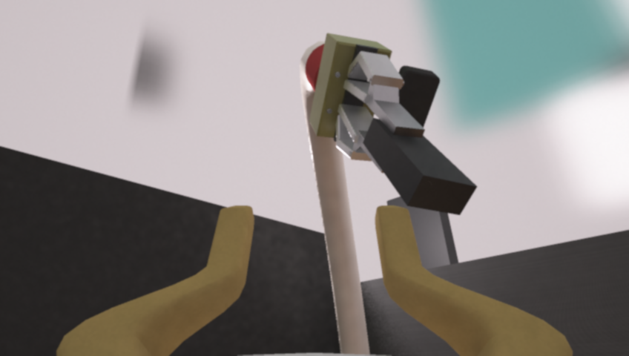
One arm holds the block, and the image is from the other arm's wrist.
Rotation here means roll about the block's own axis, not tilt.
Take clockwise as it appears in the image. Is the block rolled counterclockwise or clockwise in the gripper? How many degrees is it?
Clockwise, 7°
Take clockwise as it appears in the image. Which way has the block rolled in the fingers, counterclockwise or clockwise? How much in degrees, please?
Clockwise, 7°
